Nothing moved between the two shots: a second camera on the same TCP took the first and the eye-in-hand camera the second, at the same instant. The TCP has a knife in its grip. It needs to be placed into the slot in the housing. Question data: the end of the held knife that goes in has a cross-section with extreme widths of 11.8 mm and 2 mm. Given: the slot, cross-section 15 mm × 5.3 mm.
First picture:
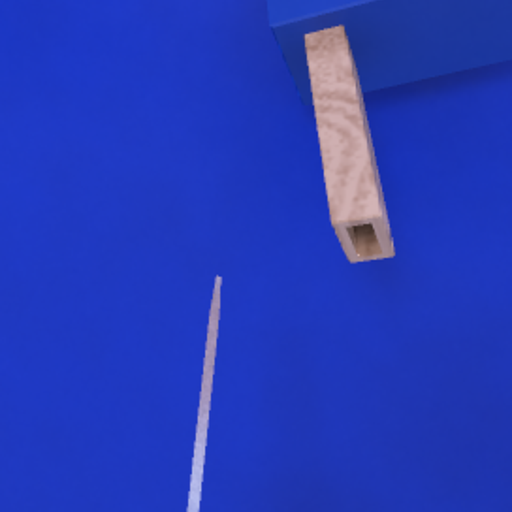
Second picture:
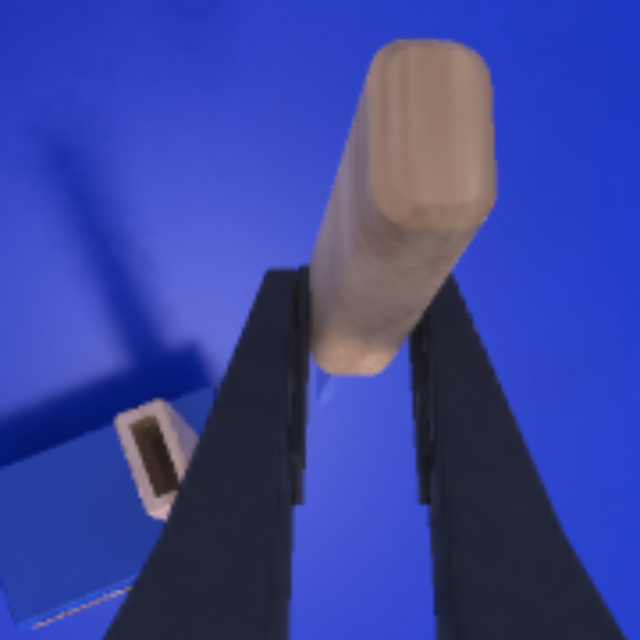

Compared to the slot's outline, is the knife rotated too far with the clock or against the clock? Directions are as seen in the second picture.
with

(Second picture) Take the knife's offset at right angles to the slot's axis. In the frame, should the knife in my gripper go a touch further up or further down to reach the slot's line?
down

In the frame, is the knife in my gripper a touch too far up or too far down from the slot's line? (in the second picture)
up

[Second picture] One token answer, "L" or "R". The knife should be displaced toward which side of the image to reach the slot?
L

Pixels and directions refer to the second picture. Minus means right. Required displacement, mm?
30.9 mm

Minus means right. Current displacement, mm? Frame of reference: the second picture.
-30.9 mm

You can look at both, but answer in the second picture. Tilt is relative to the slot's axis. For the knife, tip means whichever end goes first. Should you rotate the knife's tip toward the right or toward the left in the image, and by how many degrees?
Toward the right, 7°

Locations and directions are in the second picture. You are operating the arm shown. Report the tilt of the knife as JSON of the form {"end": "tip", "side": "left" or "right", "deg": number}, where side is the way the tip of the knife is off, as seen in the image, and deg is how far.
{"end": "tip", "side": "left", "deg": 7}

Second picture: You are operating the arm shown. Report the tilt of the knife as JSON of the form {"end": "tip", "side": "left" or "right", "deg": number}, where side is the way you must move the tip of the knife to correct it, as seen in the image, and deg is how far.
{"end": "tip", "side": "right", "deg": 7}

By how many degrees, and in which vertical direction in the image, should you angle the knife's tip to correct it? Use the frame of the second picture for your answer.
4° up
